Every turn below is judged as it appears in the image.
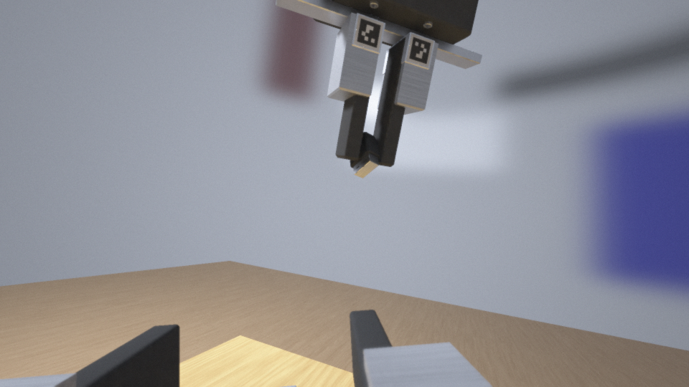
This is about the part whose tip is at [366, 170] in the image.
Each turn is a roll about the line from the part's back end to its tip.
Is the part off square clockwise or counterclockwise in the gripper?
Clockwise

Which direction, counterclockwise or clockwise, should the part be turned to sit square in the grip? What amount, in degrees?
Counterclockwise, 18°
